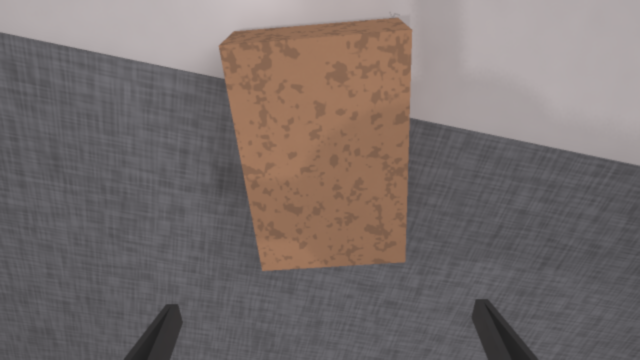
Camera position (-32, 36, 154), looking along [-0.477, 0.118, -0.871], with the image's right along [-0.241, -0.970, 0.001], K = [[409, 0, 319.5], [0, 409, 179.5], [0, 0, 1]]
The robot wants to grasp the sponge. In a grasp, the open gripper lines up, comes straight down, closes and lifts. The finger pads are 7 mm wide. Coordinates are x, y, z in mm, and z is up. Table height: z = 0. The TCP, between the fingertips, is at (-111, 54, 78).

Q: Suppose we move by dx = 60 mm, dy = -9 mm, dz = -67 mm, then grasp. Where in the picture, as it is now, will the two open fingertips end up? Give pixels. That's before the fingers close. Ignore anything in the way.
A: (191, 25) and (421, 19)

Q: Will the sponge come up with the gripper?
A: No.

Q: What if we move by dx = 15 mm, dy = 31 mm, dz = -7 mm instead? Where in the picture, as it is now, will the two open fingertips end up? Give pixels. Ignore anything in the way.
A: (59, 273) and (343, 268)

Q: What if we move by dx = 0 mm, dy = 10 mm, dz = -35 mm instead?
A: (182, 238) and (408, 234)

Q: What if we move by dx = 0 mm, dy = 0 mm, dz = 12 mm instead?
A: (164, 354) and (490, 349)

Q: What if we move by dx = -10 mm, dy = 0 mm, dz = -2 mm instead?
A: (197, 334) and (473, 329)

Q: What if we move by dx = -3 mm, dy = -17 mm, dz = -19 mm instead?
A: (257, 260) and (512, 256)
